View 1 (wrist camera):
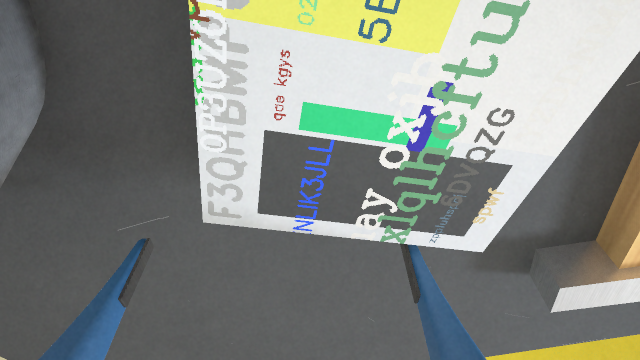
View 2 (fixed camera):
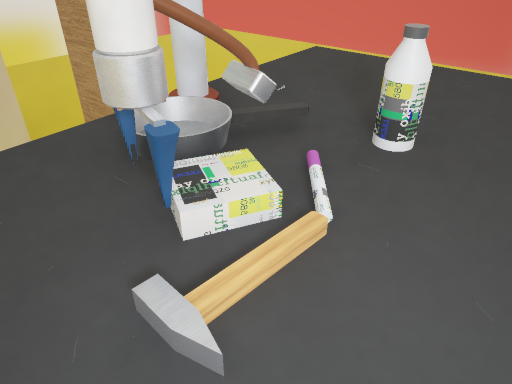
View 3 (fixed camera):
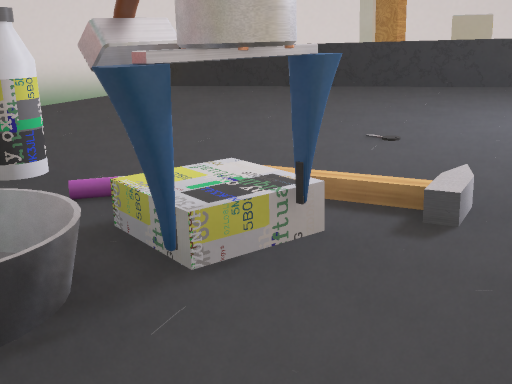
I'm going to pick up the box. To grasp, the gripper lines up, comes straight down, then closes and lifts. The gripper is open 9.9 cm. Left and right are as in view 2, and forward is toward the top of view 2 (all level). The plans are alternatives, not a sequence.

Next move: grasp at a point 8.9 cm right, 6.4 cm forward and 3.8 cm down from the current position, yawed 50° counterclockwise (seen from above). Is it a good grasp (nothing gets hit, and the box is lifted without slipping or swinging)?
No.

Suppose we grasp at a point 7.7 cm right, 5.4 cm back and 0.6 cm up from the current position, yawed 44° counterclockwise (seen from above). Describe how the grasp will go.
It slips out as the fingers close.

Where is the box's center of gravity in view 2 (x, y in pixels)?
(218, 189)

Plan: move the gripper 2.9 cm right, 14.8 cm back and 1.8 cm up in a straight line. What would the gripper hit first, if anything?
Nothing

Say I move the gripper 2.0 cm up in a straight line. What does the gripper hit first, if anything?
Nothing

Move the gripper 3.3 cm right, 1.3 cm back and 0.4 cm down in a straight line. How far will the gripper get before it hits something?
About 0.4 cm
